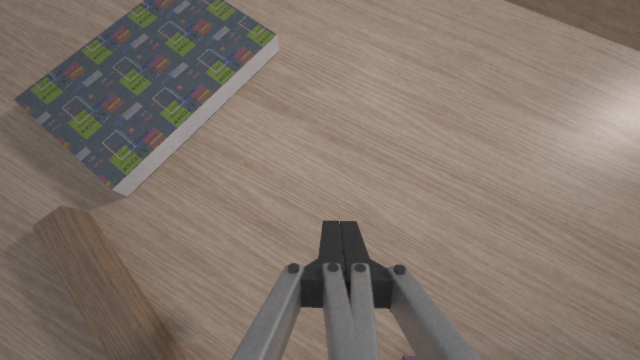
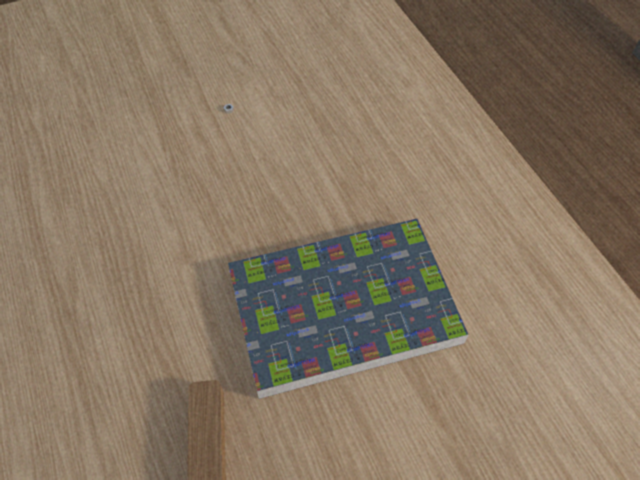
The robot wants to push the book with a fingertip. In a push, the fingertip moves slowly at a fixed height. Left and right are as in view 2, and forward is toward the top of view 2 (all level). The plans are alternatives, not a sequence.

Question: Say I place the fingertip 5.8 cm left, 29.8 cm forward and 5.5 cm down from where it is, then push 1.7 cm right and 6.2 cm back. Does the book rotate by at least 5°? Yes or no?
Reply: No

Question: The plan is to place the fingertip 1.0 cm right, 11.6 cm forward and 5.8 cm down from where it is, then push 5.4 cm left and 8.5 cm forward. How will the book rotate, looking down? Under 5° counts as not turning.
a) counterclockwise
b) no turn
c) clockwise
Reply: c

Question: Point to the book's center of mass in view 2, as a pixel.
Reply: [343, 302]

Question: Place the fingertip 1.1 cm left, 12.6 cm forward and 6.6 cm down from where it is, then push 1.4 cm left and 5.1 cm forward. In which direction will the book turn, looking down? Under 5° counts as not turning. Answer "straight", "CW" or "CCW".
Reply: straight

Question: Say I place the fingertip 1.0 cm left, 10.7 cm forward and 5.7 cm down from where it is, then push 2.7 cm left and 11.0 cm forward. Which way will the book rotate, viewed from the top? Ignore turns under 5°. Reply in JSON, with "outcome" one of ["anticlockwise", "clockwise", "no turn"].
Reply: {"outcome": "no turn"}
